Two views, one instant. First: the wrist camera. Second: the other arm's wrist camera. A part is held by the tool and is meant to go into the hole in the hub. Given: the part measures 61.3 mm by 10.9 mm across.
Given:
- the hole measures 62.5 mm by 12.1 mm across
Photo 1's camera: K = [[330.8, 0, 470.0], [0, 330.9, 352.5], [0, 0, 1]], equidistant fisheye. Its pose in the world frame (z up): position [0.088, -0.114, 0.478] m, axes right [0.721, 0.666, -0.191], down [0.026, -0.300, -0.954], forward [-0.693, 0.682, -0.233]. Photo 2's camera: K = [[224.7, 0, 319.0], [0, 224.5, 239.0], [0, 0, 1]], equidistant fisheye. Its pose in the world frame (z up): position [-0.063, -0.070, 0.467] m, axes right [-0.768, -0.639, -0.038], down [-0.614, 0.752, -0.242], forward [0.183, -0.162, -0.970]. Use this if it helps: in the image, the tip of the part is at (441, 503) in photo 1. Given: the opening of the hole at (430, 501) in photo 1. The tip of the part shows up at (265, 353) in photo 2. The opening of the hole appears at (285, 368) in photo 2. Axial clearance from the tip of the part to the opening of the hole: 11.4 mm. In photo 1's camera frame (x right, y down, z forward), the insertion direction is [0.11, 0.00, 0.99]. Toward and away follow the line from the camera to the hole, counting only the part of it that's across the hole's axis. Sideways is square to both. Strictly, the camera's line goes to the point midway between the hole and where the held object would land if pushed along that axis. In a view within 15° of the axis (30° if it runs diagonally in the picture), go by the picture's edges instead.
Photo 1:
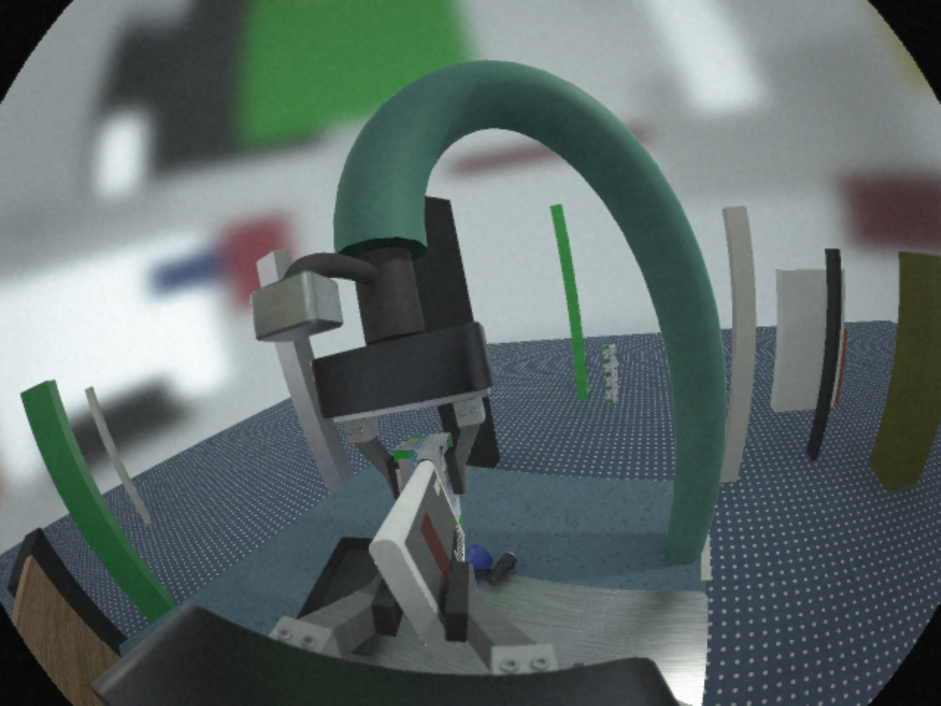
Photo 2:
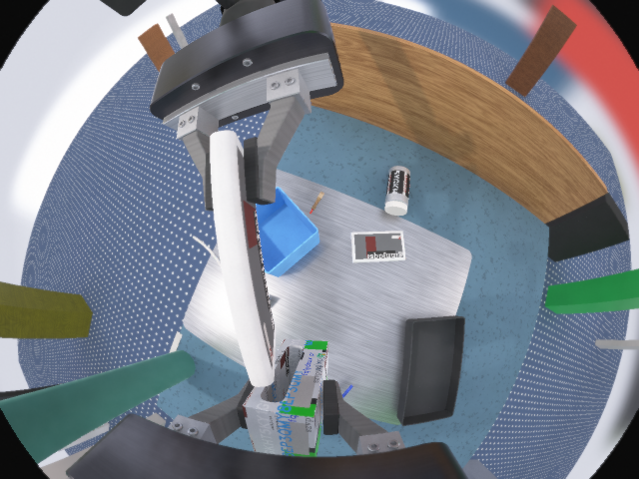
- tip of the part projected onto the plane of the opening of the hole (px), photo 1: (444, 496)
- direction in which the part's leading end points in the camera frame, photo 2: [0.12, 0.99, 0.06]
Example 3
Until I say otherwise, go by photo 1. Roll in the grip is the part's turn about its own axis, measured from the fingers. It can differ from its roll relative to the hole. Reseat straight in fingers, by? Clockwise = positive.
+22.1°
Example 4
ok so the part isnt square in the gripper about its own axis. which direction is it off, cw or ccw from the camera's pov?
ccw
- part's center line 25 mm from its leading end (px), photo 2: (256, 313)
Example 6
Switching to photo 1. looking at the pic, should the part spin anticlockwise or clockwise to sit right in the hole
clockwise
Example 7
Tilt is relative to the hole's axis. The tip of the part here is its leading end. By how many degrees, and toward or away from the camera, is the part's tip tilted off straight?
6.9 degrees, away from the camera.
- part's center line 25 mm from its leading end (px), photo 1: (438, 519)
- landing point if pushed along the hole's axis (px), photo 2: (267, 369)
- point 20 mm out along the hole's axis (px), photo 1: (424, 514)
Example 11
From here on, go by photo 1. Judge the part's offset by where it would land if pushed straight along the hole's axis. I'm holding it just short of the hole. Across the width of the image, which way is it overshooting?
To the right.
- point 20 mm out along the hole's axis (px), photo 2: (283, 339)
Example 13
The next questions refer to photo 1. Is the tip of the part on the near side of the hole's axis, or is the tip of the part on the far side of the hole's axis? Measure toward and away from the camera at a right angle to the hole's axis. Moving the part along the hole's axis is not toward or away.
near side
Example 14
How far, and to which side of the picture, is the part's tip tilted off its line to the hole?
3.8° to the left
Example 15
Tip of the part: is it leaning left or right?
Left.
